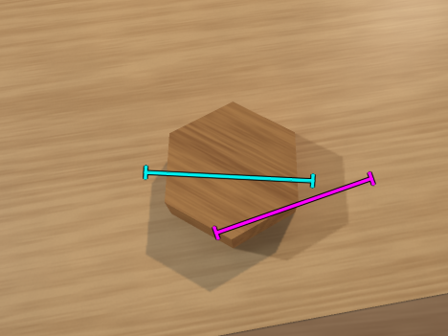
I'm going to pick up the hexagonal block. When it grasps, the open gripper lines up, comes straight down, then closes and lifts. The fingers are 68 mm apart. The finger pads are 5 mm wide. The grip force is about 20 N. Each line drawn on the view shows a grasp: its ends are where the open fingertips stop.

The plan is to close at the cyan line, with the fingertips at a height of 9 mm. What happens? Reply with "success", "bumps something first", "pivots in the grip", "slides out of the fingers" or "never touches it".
success
